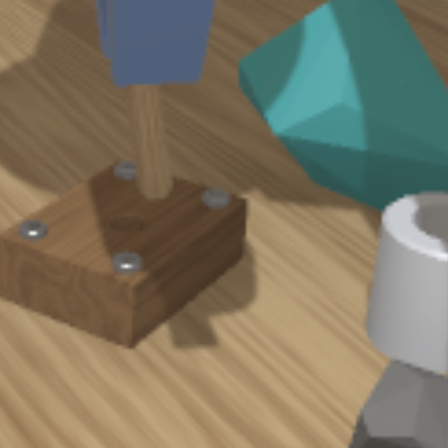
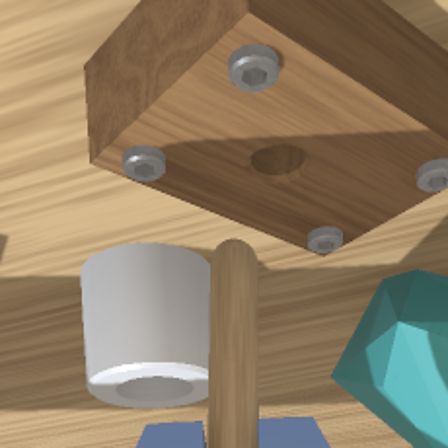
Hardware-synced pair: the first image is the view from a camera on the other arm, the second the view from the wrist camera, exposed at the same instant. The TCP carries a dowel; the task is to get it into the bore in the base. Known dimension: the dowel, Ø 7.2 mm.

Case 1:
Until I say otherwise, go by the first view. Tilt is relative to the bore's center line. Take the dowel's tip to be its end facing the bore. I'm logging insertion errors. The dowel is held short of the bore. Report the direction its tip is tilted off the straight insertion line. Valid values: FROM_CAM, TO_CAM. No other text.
FROM_CAM

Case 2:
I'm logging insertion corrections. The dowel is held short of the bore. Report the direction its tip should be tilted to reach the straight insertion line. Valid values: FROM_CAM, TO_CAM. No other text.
TO_CAM

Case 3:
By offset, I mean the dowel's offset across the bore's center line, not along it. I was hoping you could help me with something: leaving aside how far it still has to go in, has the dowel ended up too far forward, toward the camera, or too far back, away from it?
forward

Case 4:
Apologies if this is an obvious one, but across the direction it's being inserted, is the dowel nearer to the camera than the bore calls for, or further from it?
nearer

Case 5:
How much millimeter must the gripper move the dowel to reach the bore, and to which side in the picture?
6 mm to the left

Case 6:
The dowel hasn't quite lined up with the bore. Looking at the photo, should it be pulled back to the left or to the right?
It should be pulled back to the left.

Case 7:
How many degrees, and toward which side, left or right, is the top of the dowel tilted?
10 degrees, left

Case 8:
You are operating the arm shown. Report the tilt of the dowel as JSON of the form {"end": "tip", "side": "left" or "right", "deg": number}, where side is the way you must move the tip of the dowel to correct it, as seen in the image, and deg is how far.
{"end": "tip", "side": "left", "deg": 10}

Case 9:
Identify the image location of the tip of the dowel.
(157, 197)

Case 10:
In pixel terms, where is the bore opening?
(128, 222)

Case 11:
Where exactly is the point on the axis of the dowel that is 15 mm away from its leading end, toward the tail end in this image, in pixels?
(148, 134)

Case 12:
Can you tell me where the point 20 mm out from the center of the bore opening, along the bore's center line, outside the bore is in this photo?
(132, 137)

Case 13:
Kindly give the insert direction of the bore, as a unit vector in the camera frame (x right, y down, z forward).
[0.03, 0.88, 0.47]

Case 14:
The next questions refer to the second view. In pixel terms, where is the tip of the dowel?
(234, 244)

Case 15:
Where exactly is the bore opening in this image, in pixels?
(278, 164)

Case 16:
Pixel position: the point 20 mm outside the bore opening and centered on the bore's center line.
(289, 294)

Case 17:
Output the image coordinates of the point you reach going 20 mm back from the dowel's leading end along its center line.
(233, 361)

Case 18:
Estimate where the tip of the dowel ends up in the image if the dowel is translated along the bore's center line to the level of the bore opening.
(229, 185)

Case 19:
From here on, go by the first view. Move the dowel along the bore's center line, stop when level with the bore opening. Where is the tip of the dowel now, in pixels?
(154, 237)

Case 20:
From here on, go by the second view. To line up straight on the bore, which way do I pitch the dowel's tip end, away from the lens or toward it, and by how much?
Toward the lens, 11°
